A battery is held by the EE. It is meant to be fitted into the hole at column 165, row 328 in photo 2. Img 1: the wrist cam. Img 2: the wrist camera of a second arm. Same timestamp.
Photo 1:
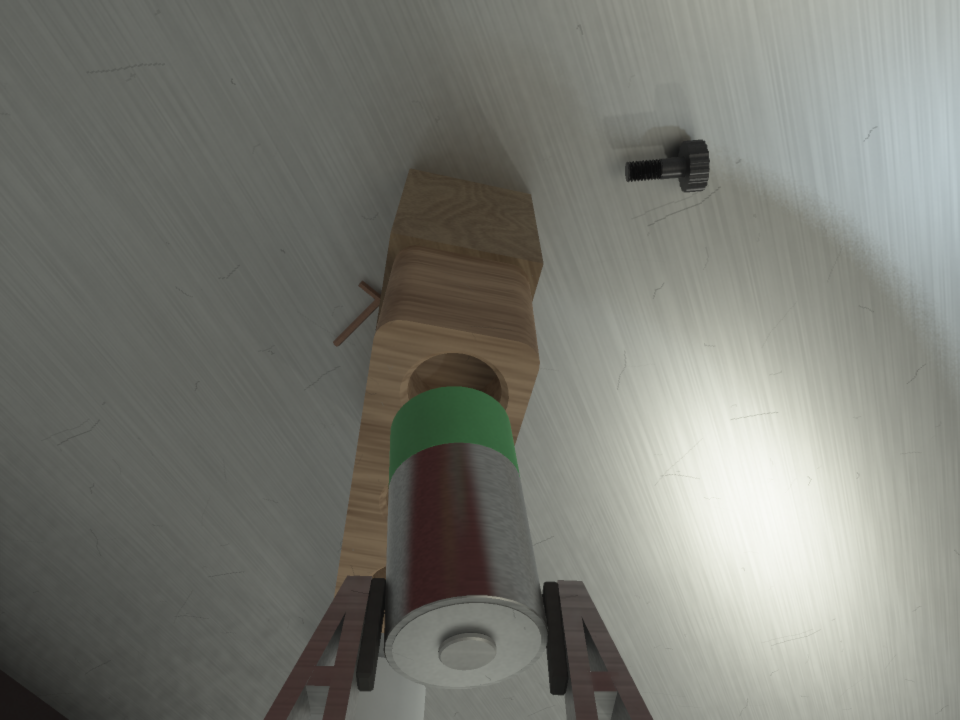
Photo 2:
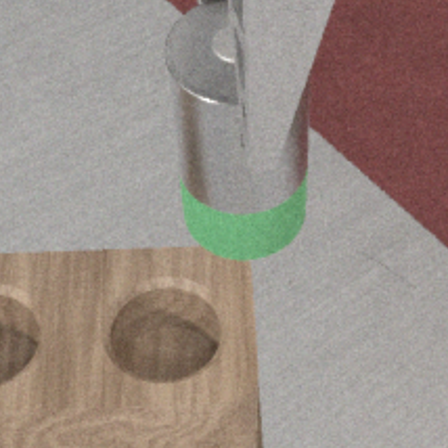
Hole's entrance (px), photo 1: x=454, y=396
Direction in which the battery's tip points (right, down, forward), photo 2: [0.02, 0.56, 0.83]

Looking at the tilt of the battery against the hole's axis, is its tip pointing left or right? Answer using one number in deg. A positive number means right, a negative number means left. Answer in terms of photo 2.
2

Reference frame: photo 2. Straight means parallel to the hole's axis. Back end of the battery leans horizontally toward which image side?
Left
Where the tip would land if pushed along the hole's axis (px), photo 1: x=456, y=338

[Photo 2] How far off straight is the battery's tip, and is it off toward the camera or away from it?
6°, away from the camera

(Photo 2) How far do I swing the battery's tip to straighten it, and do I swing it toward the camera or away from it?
6°, toward the camera
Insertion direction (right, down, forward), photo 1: [0.00, -0.55, 0.84]
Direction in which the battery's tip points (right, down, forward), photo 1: [-0.09, -0.59, 0.80]
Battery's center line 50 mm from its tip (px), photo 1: x=467, y=647
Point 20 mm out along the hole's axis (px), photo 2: x=161, y=277
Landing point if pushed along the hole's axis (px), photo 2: x=243, y=314

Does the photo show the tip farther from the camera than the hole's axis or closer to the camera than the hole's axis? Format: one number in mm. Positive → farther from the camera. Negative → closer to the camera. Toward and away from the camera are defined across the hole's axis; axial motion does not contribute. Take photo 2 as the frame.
3

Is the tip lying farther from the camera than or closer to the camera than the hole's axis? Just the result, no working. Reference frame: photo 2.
Farther
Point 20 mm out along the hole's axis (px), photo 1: x=451, y=443
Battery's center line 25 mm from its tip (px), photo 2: x=241, y=136
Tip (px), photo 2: x=244, y=209
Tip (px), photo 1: x=450, y=432
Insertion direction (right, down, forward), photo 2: [0.00, 0.64, 0.77]

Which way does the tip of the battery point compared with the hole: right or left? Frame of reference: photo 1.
Left
